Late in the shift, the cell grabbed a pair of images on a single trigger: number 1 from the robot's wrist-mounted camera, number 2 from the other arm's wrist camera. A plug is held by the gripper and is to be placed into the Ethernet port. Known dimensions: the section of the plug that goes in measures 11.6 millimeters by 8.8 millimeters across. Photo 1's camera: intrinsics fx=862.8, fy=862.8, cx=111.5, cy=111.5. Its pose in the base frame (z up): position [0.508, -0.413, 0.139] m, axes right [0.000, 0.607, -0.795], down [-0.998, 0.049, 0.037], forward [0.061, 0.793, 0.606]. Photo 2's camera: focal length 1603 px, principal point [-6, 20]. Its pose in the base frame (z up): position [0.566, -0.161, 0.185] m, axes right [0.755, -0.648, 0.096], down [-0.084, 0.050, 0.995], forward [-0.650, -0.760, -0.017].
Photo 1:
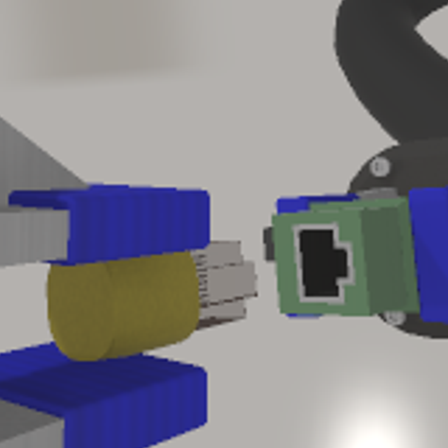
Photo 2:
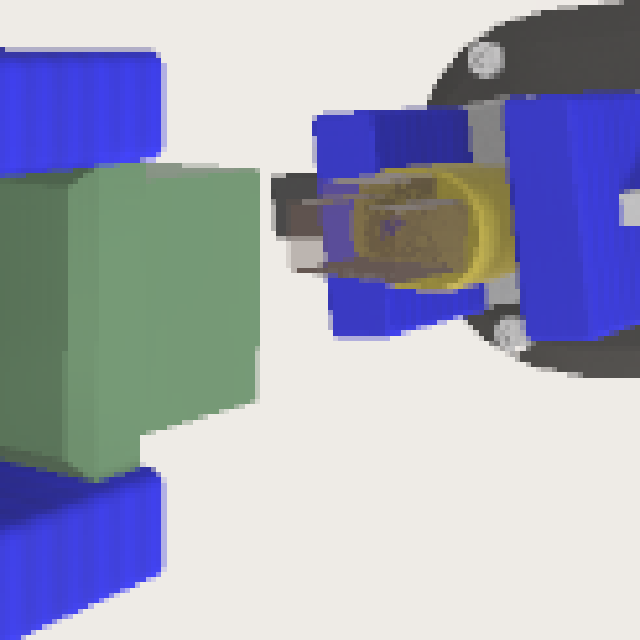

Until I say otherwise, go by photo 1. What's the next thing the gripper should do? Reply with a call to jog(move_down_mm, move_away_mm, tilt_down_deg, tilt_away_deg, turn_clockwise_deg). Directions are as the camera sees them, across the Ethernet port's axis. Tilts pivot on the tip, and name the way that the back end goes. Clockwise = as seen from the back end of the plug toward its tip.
jog(0.1, 0.0, 0, 0, 0)
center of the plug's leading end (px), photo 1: [226, 278]
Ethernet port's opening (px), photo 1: [318, 263]
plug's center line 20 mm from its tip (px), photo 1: [143, 293]
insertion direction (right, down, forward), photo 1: [0.66, 0.05, 0.75]
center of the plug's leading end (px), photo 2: [341, 242]
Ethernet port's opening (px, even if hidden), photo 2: [161, 272]
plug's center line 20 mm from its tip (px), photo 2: [435, 225]
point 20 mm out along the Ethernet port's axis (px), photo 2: [289, 250]
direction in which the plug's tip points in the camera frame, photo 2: [-0.65, -0.02, -0.76]
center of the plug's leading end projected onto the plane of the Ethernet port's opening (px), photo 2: [163, 272]
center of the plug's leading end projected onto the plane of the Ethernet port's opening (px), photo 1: [318, 262]
